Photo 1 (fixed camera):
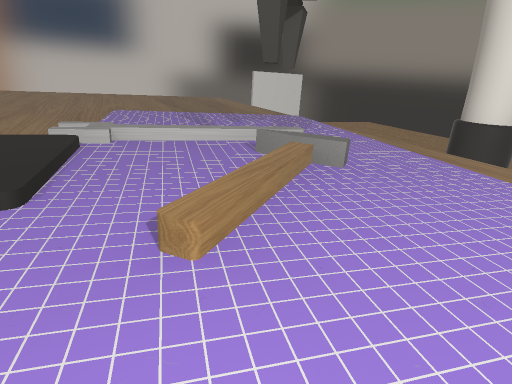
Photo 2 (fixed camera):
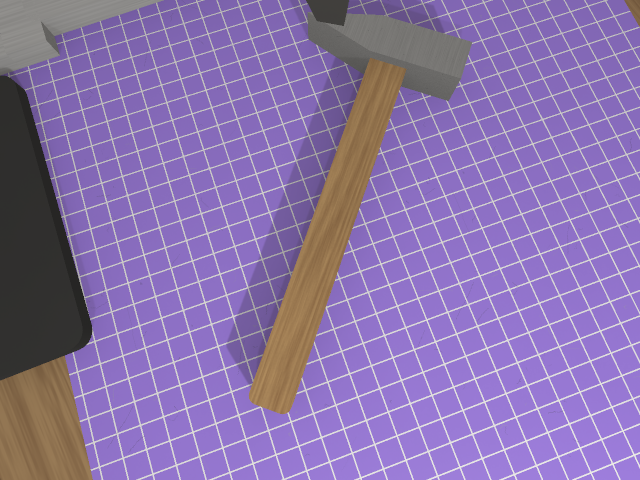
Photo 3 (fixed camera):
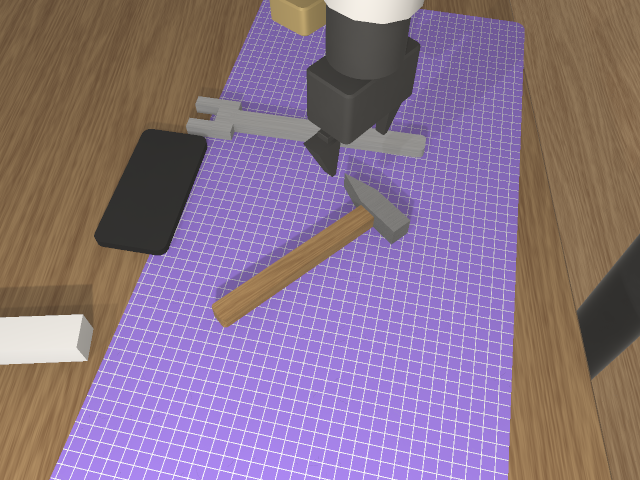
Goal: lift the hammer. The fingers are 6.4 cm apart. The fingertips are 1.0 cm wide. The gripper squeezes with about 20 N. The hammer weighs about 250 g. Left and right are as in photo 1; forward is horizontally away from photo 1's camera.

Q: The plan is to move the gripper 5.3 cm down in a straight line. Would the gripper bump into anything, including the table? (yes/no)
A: no
